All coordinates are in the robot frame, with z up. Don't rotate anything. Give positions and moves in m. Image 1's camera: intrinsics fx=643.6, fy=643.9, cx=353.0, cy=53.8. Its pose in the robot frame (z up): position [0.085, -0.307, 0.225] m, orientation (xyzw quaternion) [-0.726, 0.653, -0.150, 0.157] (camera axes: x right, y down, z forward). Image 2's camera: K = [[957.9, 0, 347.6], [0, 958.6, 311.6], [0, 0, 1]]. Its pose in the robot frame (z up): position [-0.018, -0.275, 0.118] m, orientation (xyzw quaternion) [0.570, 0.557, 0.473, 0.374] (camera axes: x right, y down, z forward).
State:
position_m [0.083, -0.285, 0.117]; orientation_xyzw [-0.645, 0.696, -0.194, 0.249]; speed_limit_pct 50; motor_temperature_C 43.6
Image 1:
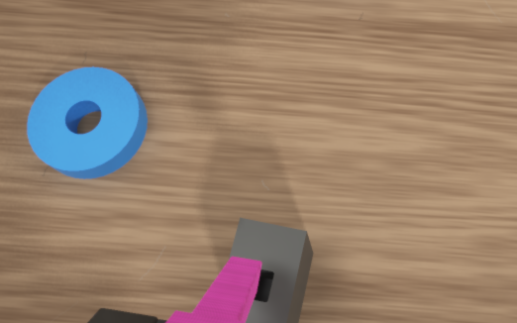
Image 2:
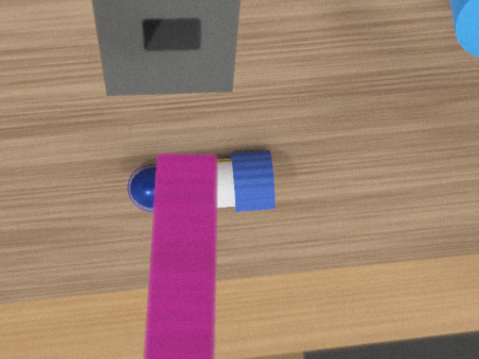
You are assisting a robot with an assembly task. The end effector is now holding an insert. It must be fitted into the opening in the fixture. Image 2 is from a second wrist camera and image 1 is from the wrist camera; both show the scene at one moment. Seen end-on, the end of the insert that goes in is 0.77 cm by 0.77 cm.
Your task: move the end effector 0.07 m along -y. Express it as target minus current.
[0.000, -0.070, 0.000]

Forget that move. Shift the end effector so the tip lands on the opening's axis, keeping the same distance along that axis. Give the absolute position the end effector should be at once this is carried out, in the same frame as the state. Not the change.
[0.083, -0.286, 0.117]
